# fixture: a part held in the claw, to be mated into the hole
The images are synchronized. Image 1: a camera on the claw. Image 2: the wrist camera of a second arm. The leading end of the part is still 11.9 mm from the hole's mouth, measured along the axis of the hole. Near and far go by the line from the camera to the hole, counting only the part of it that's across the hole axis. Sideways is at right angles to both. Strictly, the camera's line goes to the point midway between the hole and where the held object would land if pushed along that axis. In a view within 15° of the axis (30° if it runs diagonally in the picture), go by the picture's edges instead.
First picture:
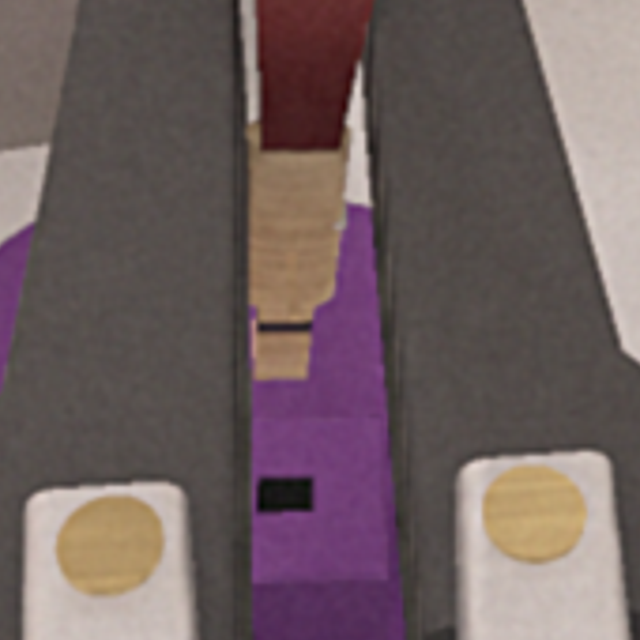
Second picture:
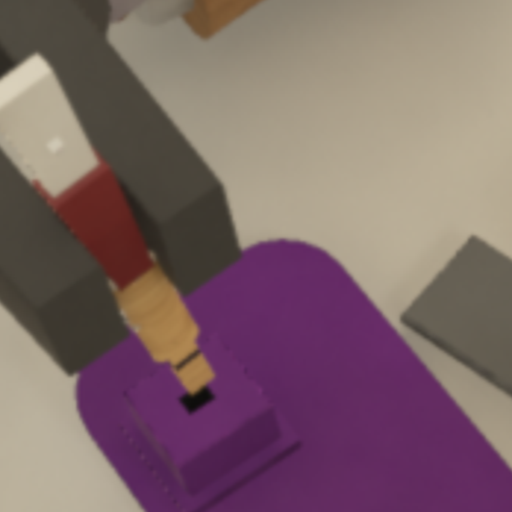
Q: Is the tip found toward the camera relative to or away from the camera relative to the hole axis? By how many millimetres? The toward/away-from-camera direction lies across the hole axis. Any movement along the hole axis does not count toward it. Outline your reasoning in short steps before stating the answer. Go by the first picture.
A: The first picture: tip at (279, 364), hole at (285, 494)
The second picture: tip at (198, 379), hole at (197, 398)
Let g be the gap along the axis, d the offset away from the first picture's camera, and s the offset to the right in the first picture
s ≈ 0.2 mm
In the first picture it looks 9.6 mm out along the axis: 0.56 g + 0.83 d = 9.6
In the second picture it looks 2.4 mm out along the axis: 0.46 g - 0.83 d - 0.3 s = 2.4
Solving: g = 11.8 mm, d = 3.6 mm
=> Away, 3.6 mm
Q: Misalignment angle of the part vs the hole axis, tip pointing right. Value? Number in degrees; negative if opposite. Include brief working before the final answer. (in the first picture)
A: Tip at (279, 364)
30 mm back along its center line: (300, 118)
If it were straight, that would be at (261, 82)
The difference has a component of 36.8 px right
At about 15.16 px/mm, that's 36.8 / 15.16 = 2.4 mm
Its top leans asin(2.4 / 30) = 5° that way, so its tip points left
=> -5
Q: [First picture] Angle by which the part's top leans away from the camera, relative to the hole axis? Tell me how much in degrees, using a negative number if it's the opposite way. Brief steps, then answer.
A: If it were straight, the part would be seen about 38° from end-on
It's seen about 32° from end-on
Its top leans 38 - 32 = 6° toward the camera, so its tip points away from the camera
=> -6
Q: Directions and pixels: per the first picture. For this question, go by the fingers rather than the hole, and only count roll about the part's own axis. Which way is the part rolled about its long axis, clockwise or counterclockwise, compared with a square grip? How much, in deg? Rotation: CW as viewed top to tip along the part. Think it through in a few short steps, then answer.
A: Across its tip, its midline runs from (253, 364) to (305, 363)
Square in the fingers, that would run from (253, 364) to (305, 363)
So it's rolled about 0°
=> 0°
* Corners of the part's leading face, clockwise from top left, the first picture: (253, 348), (305, 348), (306, 379), (253, 380)
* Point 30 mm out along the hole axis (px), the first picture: (268, 243)
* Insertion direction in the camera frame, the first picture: [-0.02, 0.78, 0.62]
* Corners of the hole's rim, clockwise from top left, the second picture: (177, 398), (204, 381), (216, 397), (190, 415)
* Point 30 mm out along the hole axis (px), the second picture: (159, 296)
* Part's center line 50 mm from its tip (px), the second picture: (68, 170)
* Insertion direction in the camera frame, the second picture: [0.03, 0.44, 0.90]
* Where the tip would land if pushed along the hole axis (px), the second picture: (211, 416)
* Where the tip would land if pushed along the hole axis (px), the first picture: (285, 455)
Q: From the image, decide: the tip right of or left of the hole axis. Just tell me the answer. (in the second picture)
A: Right
